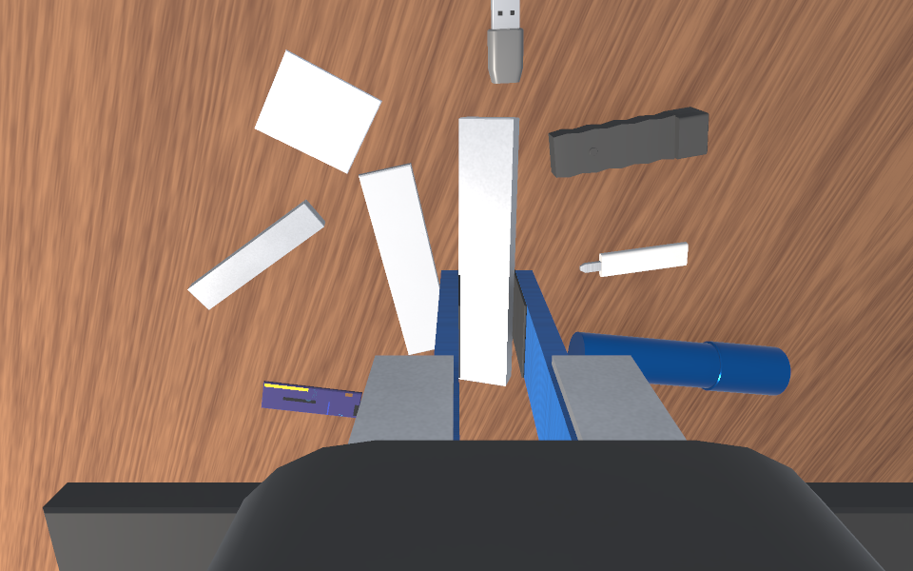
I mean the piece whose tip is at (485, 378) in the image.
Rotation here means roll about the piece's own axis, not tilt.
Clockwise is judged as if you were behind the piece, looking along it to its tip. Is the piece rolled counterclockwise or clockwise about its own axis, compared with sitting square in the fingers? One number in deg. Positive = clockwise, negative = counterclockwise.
19

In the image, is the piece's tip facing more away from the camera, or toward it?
away

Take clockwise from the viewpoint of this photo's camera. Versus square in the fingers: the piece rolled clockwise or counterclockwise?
clockwise

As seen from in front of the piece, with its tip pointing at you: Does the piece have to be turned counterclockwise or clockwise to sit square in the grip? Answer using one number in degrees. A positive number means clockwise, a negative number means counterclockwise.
19
